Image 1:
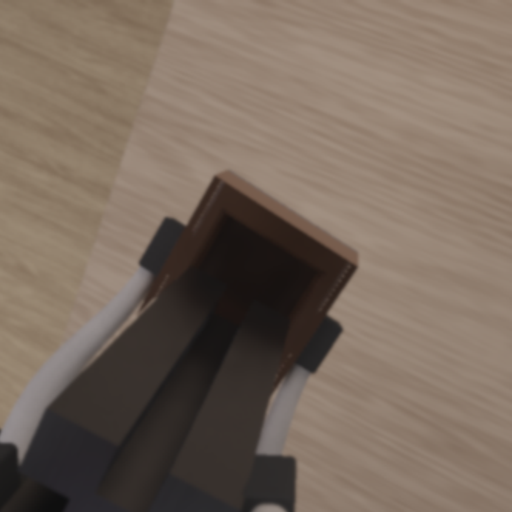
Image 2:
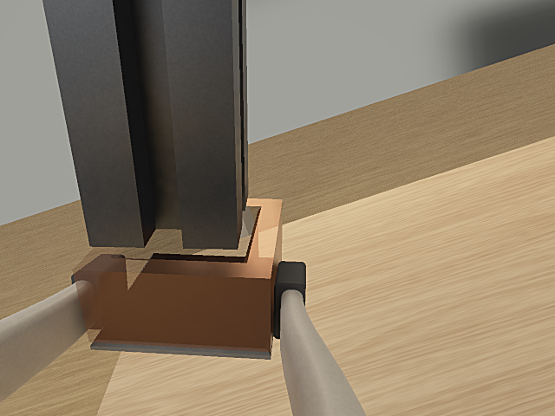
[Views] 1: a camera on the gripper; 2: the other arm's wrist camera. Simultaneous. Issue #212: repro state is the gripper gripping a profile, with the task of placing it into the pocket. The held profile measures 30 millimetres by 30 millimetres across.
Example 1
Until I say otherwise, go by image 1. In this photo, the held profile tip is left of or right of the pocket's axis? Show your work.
Leading end at (215, 340), pocket at (243, 291)
Gap along the axis ≈ 9.7 mm
Pushed straight in, it lands at (221, 330)
Its miss has a component of 22.0 px left
Scale that way ≈ 3.55 px/mm
Offset = 22.0 / 3.55 = 6.2 mm
Answer: left
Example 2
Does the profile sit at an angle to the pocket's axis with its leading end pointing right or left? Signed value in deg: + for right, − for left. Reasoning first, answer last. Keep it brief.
Leading end at (215, 340)
50 mm back along its center line: (175, 410)
If it were straight, that would be at (172, 408)
The difference has a component of 2.9 px right
At about 4.75 px/mm, that's 2.9 / 4.75 = 0.6 mm
Its tail end leans asin(0.6 / 50) = 1° that way, so its leading end points left
Answer: -1
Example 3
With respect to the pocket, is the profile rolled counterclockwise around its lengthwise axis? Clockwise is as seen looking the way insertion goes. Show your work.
Across its leading end, its midline runs from (166, 313) to (264, 366)
Matched to the pocket, that would run from (167, 310) to (262, 369)
So it's rolled about 4° counterclockwise
Answer: yes
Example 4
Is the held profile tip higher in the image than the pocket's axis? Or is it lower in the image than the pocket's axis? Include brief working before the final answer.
Leading end at (215, 340), pocket at (243, 291)
Gap along the axis ≈ 9.7 mm
Pushed straight in, it lands at (221, 330)
Its miss has a component of 39.3 px down in the image
Scale that way ≈ 3.5 px/mm
Offset = 39.3 / 3.5 = 11.2 mm
Answer: lower
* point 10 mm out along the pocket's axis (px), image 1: (238, 300)
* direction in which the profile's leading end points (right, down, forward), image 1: [0.13, -0.33, 0.93]
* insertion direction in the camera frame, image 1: [0.14, -0.32, 0.93]
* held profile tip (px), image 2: (180, 216)
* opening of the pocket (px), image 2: (195, 228)
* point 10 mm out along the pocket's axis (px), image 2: (192, 194)
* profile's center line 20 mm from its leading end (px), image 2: (172, 132)
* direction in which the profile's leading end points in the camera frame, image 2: [-0.02, 0.91, 0.41]
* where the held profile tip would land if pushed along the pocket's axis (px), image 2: (183, 252)
